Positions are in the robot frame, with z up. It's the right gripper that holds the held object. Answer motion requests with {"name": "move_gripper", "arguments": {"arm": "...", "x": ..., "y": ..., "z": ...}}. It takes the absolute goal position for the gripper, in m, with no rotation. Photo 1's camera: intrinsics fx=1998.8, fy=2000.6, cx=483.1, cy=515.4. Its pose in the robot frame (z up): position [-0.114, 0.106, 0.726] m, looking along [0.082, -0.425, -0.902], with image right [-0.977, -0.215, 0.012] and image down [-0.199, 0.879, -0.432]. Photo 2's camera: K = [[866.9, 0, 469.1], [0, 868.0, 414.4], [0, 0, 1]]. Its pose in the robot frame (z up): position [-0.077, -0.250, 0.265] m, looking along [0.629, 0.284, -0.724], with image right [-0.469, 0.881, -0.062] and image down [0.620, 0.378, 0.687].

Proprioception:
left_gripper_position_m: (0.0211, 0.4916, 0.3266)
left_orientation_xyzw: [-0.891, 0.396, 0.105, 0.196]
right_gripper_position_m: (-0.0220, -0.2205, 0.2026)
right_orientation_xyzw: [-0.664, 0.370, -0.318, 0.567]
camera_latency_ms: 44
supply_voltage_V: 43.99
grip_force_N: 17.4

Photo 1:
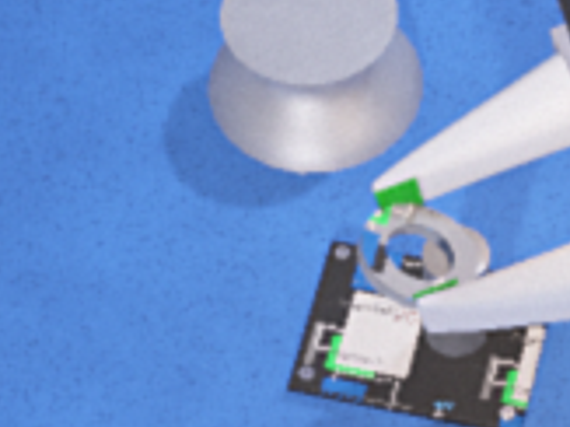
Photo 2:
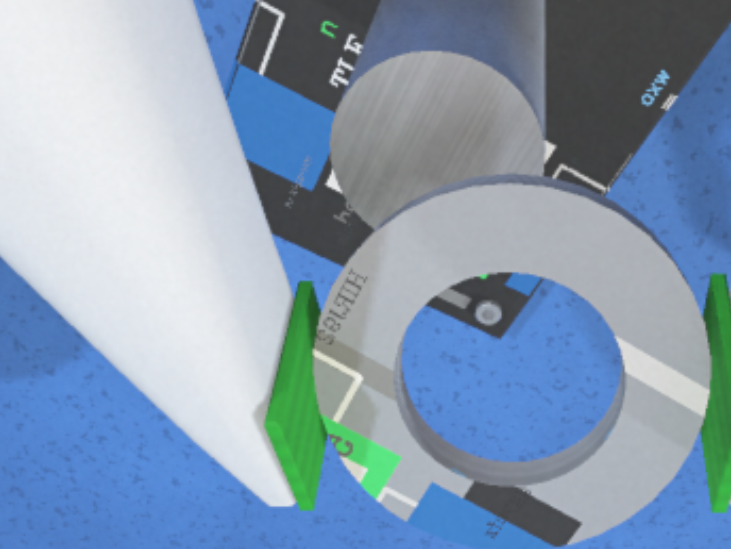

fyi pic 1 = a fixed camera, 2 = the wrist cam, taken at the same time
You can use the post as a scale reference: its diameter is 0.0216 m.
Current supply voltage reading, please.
43.99 V
